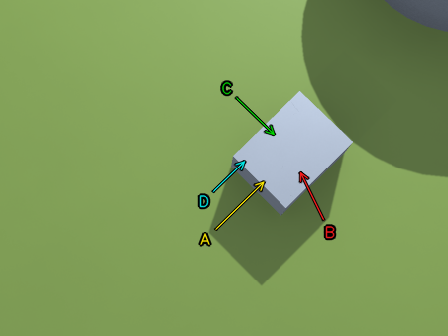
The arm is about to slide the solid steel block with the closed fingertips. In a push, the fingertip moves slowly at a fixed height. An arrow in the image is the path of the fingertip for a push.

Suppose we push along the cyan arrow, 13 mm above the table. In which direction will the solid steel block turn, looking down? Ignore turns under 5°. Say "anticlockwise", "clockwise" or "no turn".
clockwise
